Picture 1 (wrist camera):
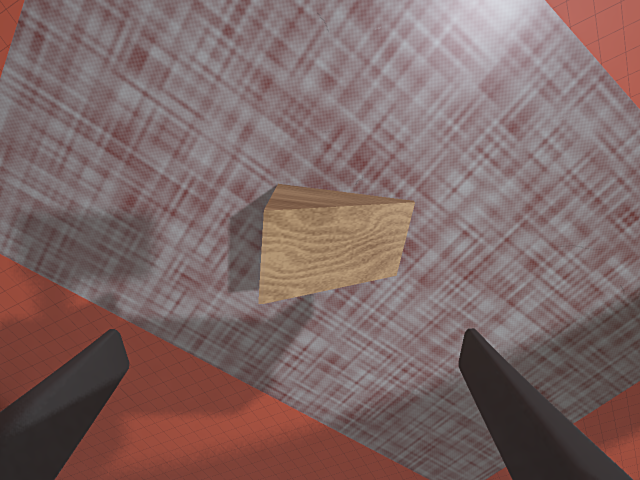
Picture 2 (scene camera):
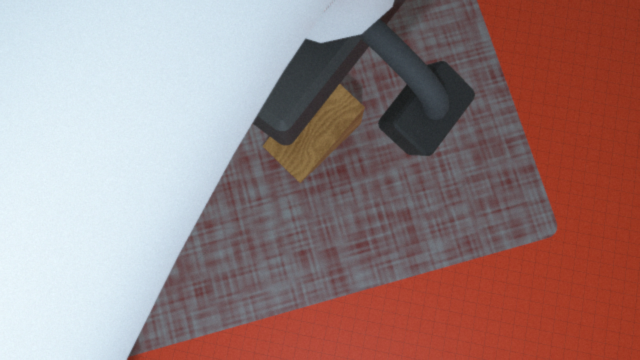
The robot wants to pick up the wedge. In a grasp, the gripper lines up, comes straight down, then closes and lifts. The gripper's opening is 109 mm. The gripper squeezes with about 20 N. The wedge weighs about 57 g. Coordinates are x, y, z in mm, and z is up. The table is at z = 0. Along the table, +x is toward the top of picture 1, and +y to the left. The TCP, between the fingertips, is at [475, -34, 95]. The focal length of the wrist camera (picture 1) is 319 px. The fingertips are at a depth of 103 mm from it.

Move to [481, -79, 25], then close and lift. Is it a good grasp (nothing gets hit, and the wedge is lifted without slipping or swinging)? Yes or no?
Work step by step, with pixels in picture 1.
Open fingertips: [285, 245] and [496, 244]
Their height above the table: 25 mm
Way in: a finger hits the wedge at [275, 251].
Answer: No

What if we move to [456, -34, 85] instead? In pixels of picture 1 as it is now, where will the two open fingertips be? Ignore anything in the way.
[152, 370] and [441, 370]

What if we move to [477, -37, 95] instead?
[133, 345] and [471, 344]

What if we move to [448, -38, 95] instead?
[153, 407] and [458, 407]

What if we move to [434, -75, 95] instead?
[260, 434] and [552, 435]

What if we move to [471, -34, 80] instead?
[151, 327] and [442, 326]

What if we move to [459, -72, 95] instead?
[244, 385] and [563, 385]

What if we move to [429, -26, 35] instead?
[192, 336] and [388, 336]

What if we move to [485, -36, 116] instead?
[75, 378] and [508, 378]
